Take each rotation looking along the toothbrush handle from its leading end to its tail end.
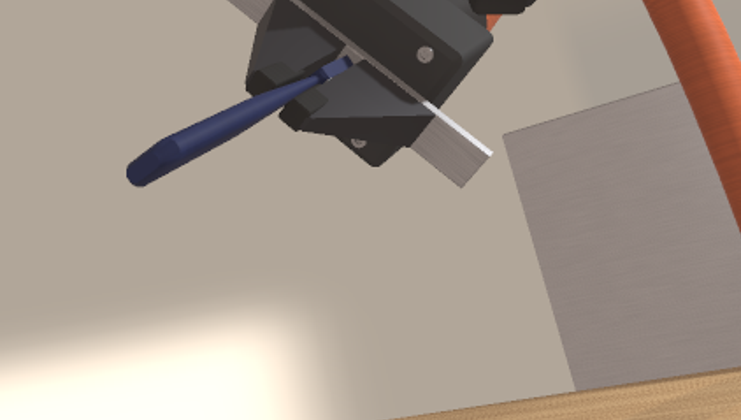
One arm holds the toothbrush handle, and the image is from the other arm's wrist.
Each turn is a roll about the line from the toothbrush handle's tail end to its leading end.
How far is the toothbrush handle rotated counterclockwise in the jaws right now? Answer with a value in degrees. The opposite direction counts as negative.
-18
